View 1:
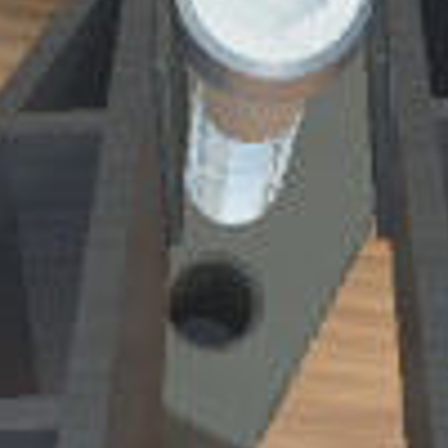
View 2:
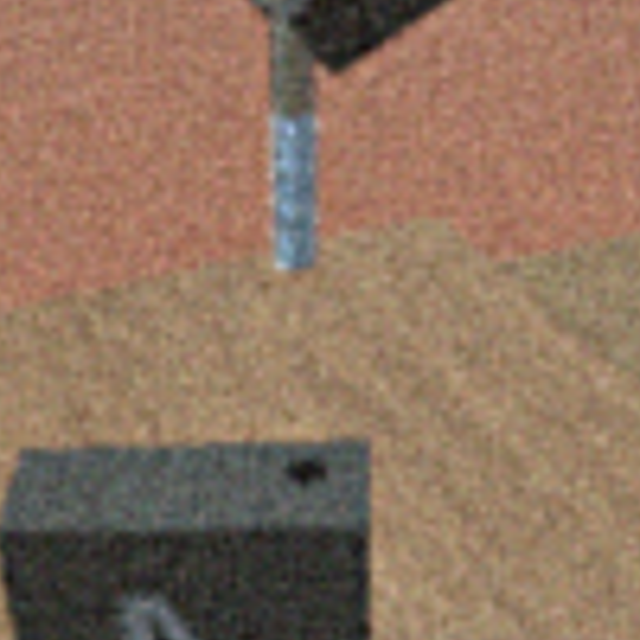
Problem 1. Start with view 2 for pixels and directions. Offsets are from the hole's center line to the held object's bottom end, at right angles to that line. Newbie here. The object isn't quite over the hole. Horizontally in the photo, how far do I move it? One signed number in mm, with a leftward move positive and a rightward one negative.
-1 mm
